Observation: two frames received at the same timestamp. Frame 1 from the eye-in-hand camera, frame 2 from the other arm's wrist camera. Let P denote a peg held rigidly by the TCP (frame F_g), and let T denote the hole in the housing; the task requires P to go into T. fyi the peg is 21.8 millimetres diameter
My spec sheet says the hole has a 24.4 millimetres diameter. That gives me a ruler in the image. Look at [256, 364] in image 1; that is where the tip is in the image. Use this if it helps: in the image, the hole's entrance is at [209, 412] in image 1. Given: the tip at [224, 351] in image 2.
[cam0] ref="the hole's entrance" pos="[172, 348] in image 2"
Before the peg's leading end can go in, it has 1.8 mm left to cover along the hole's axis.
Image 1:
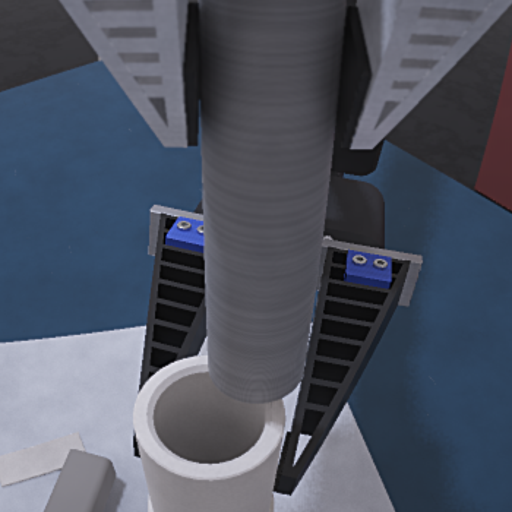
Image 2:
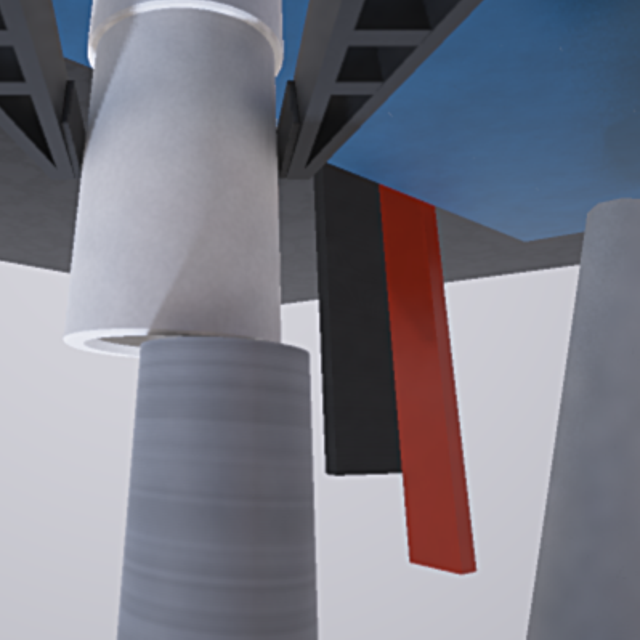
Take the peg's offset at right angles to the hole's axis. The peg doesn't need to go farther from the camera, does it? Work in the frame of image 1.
No, it doesn't.
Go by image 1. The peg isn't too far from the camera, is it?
Yes, it is.
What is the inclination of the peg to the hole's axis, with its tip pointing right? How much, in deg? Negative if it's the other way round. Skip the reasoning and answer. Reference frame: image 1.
1
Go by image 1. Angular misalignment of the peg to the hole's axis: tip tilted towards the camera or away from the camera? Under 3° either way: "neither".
neither
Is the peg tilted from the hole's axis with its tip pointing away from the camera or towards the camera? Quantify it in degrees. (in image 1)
Towards, 1°
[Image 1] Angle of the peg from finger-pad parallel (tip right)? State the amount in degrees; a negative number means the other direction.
1
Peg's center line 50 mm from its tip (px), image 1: [265, 183]
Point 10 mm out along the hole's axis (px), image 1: [208, 387]
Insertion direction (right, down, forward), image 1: [0.00, 0.86, 0.50]
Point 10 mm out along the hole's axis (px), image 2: [169, 419]
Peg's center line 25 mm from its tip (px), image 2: [218, 580]
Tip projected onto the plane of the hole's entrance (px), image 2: [224, 337]
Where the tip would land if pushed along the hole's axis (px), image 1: [255, 369]
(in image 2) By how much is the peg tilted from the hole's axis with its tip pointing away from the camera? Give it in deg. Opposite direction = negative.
1
